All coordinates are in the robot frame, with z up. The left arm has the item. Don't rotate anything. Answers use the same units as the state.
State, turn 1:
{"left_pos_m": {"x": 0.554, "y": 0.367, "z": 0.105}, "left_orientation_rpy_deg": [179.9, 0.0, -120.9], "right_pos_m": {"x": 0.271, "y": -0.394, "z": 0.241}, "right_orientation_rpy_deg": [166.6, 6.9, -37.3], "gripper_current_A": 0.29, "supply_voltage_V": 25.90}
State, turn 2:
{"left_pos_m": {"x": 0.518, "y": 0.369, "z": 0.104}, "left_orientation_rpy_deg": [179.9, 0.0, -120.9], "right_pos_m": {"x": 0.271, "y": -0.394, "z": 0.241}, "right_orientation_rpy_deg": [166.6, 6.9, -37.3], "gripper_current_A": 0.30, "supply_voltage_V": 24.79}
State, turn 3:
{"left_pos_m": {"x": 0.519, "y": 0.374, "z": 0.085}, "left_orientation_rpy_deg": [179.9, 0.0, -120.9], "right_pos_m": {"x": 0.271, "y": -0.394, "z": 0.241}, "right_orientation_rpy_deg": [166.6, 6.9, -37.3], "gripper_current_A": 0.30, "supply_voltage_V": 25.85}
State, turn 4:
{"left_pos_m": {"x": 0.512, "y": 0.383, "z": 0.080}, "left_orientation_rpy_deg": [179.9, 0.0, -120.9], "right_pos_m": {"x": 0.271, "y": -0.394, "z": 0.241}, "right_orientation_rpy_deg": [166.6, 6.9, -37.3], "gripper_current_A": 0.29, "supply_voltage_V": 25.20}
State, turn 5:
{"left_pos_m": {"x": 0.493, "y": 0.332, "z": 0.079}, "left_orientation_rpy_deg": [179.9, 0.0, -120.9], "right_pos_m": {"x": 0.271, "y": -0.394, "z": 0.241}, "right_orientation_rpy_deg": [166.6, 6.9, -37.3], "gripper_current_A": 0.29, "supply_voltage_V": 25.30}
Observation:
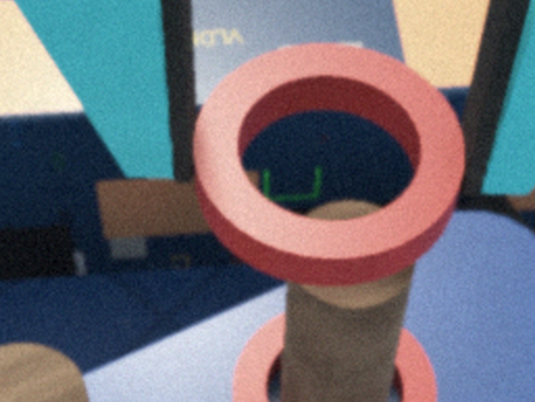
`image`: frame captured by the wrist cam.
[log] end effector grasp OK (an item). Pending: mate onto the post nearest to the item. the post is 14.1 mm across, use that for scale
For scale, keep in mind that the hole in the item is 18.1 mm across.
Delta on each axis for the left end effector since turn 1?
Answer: {"x": -0.061, "y": -0.035, "z": -0.026}
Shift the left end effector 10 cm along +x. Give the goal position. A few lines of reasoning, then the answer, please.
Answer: Now at {"x": 0.493, "y": 0.332, "z": 0.079}
Move by {"x": 0.100, "y": 0.000, "z": 0.000}
x: 0.493 + 0.100 = 0.593
y: 0.332 + 0.000 = 0.332
z: 0.079 + 0.000 = 0.079
Final answer: {"x": 0.593, "y": 0.332, "z": 0.079}
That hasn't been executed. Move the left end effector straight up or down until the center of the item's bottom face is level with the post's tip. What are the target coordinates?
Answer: {"x": 0.493, "y": 0.332, "z": 0.067}
